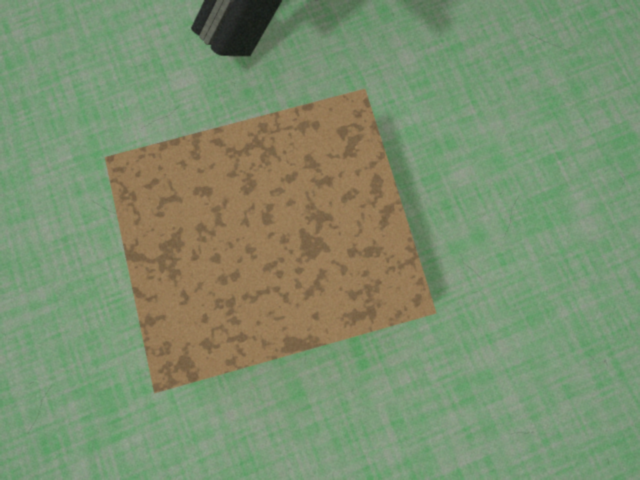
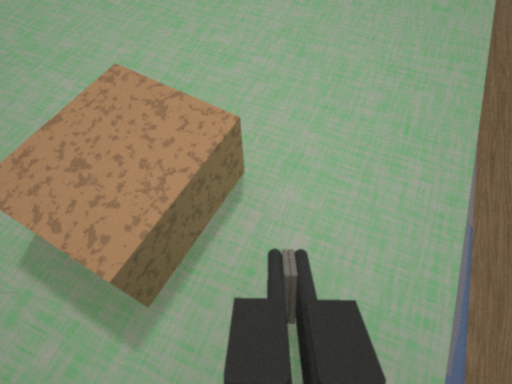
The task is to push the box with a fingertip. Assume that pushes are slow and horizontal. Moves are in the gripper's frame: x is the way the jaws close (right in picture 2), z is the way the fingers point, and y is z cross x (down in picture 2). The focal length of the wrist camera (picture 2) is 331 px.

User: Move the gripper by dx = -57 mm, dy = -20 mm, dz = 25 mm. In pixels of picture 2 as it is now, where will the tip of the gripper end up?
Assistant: (165, 204)

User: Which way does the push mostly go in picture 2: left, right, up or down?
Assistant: left

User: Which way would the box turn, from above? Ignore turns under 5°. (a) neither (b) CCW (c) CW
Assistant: a

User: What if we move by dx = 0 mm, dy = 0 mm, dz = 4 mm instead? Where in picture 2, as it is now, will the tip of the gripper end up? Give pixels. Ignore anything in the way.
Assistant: (286, 266)

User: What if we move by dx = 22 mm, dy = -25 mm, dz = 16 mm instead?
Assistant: (335, 203)

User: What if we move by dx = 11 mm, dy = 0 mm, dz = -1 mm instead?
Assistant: (312, 274)
